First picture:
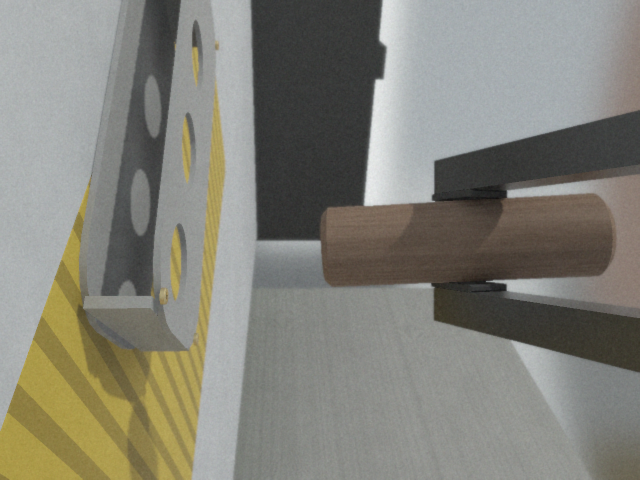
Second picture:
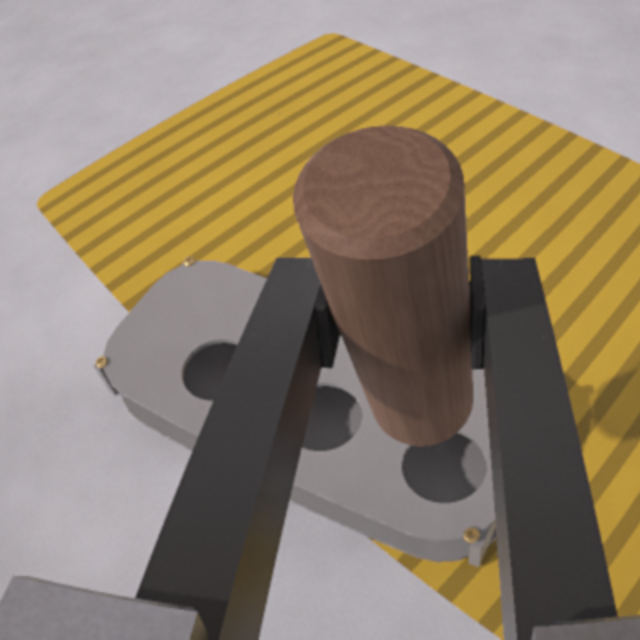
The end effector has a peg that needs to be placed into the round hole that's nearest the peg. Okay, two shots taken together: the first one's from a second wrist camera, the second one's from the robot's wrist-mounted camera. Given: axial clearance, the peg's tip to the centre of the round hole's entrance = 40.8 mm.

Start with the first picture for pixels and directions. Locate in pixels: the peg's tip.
[324, 247]

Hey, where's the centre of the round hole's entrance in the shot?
[179, 263]

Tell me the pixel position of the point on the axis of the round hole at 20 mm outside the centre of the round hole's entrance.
[250, 263]

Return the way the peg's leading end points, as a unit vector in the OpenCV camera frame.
[-0.99, 0.05, 0.10]

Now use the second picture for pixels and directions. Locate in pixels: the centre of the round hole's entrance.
[444, 464]

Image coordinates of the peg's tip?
[422, 400]

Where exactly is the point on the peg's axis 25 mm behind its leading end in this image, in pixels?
[411, 350]

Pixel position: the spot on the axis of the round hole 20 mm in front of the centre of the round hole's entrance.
[444, 429]

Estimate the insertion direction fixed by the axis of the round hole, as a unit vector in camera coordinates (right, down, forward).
[0.00, 0.74, 0.68]

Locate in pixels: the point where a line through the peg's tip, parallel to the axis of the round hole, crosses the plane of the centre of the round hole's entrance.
[426, 479]

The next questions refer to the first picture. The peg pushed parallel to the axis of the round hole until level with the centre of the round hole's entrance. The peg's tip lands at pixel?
[176, 247]

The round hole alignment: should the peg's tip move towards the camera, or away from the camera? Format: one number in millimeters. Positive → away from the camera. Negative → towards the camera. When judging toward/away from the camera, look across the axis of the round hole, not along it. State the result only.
4.7

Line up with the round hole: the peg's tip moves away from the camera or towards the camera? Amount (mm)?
4.7 mm away

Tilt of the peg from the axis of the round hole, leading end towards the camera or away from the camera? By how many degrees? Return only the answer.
10° away

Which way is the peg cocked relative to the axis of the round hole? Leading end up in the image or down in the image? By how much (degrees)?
3° down

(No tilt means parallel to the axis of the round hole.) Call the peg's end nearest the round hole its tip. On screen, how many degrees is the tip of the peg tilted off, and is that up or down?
3°, down

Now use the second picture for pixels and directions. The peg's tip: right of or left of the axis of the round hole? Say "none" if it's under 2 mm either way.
Left

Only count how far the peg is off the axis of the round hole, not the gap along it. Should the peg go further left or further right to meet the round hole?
right
